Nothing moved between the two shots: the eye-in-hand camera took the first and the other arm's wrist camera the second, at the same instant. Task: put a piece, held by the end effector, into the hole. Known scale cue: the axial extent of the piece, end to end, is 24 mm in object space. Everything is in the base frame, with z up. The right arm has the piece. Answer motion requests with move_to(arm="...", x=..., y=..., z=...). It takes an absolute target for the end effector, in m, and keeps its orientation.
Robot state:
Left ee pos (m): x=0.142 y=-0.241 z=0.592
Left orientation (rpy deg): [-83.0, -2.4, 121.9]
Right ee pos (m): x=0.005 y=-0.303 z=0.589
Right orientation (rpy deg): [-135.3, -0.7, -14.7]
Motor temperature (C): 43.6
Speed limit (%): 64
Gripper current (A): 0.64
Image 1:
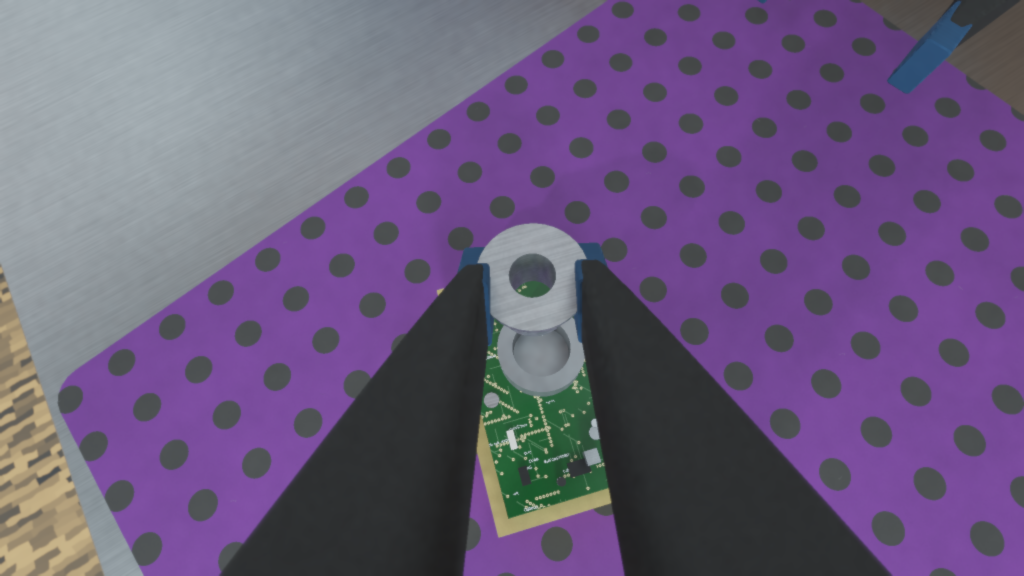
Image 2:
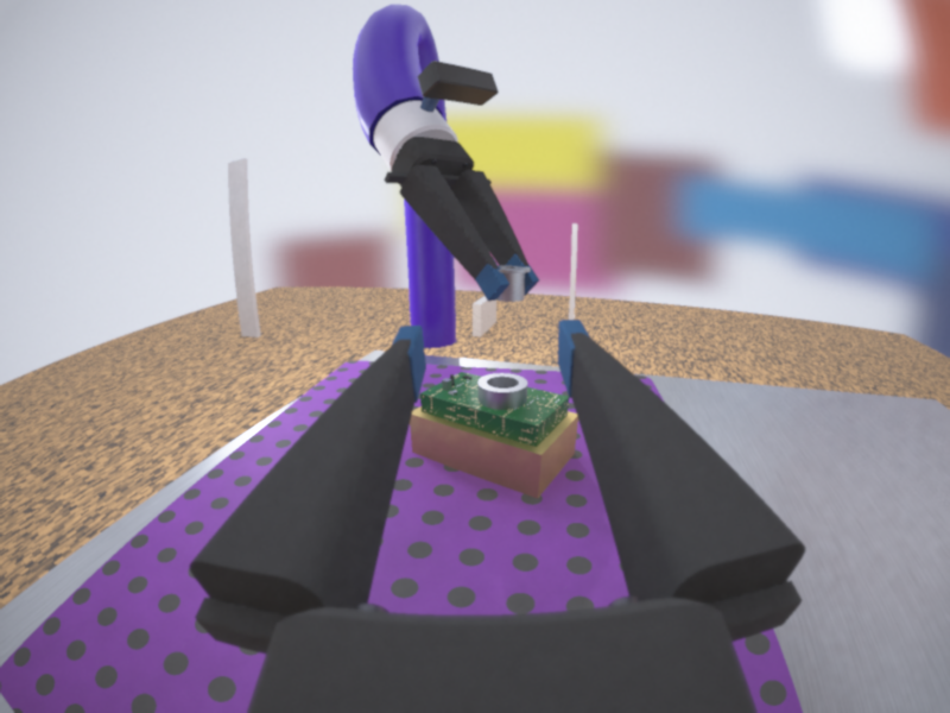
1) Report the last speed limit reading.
64%
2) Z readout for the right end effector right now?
0.589
